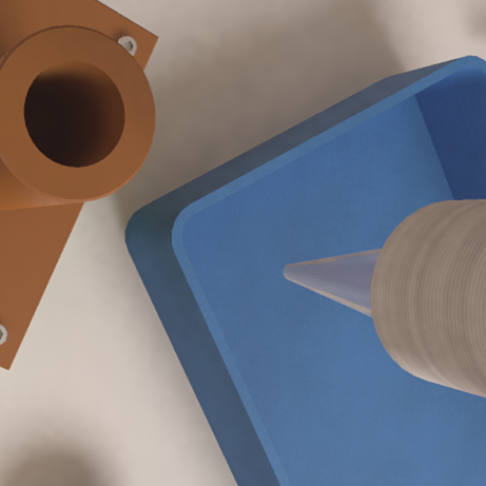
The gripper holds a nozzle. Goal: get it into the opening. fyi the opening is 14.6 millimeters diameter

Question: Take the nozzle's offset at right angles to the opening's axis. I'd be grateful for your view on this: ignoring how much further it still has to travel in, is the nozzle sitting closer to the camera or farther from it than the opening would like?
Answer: farther

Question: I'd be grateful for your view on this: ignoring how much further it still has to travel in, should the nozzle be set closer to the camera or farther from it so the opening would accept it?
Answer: closer

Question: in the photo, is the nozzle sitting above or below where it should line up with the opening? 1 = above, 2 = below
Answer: 2

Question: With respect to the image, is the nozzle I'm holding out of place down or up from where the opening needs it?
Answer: down

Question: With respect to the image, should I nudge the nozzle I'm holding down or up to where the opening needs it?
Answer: up

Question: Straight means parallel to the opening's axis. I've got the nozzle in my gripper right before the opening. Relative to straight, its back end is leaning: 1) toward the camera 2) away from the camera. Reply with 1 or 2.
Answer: 1

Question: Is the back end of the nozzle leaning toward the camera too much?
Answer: Yes

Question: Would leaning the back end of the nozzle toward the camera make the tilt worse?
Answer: Yes
